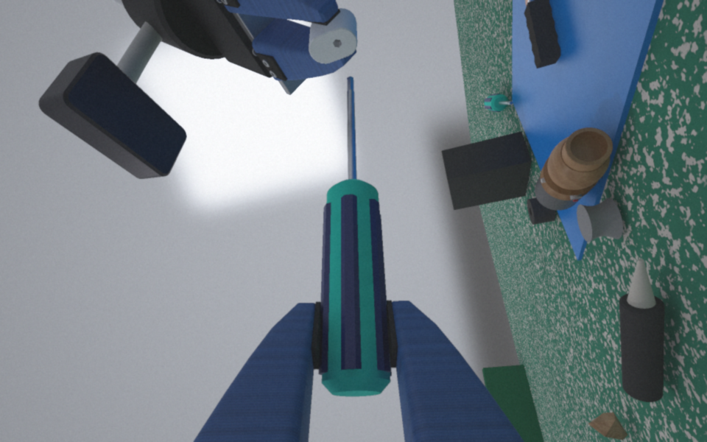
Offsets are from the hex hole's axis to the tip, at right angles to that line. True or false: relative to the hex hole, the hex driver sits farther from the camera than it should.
True
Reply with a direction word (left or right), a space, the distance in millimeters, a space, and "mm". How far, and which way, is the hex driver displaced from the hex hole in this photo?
right 6 mm
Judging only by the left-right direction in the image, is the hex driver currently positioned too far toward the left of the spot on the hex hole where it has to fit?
No
